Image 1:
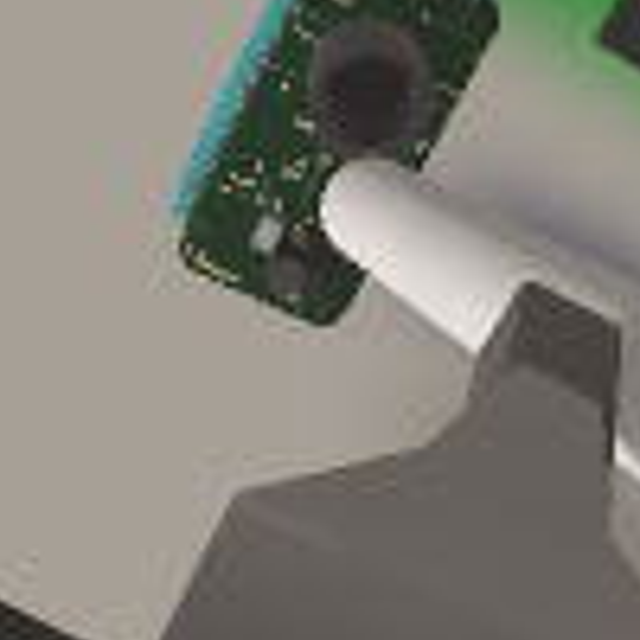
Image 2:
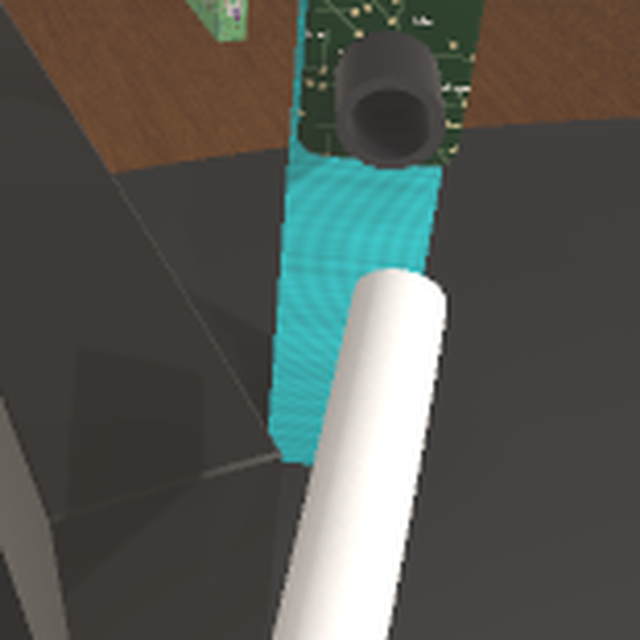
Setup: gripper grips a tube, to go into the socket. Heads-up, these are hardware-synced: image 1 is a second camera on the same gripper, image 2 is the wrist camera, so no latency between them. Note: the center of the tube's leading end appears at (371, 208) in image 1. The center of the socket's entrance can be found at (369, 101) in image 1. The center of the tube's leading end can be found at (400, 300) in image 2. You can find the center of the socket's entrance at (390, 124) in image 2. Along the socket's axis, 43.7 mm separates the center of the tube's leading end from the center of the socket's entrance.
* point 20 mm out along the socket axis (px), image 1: (372, 140)
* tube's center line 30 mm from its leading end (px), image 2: (354, 525)
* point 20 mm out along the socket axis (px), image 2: (394, 197)
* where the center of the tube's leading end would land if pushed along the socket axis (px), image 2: (391, 117)
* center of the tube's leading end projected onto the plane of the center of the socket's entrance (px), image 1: (365, 109)

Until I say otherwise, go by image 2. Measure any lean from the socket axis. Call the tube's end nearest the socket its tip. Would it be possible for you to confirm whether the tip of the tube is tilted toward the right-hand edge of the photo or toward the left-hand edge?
It is tilted toward the right-hand edge.

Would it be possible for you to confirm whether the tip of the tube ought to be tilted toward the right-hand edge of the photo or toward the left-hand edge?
It ought to be tilted toward the left-hand edge.

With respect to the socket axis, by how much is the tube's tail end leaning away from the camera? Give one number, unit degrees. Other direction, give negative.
11

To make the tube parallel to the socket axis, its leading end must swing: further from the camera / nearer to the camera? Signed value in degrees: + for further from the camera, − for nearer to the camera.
11

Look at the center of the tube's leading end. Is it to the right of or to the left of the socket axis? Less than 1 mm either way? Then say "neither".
neither
